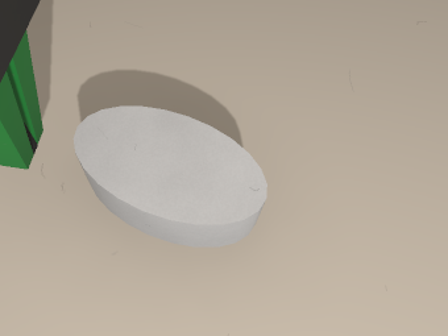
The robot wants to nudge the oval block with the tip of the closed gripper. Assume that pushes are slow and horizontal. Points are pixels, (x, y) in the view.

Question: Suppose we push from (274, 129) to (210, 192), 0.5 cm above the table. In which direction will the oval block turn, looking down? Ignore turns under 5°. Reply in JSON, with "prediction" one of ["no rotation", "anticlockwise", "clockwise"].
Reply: {"prediction": "clockwise"}
